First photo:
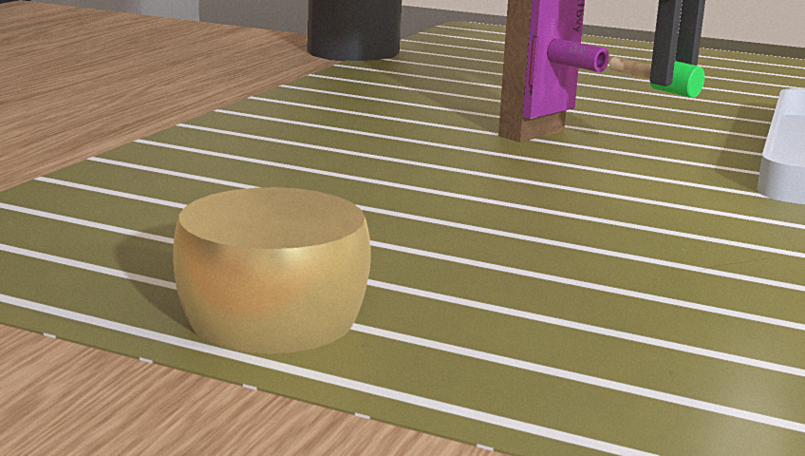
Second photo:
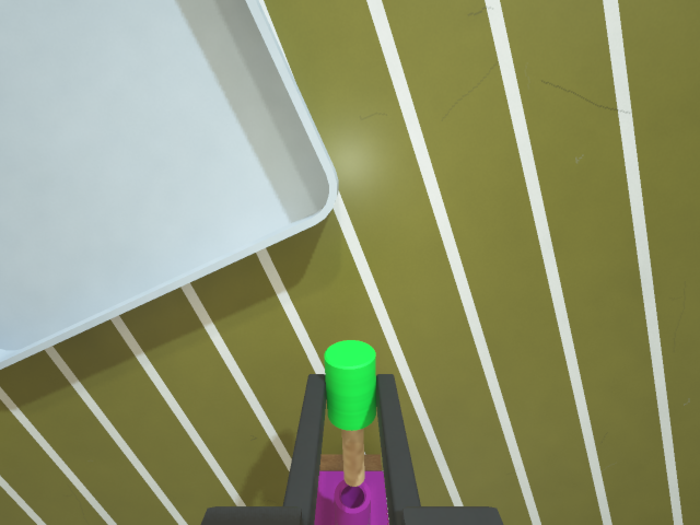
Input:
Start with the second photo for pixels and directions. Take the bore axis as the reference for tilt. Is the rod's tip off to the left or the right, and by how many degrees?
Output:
The right, 2°
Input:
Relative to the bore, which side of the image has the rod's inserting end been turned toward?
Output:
Right
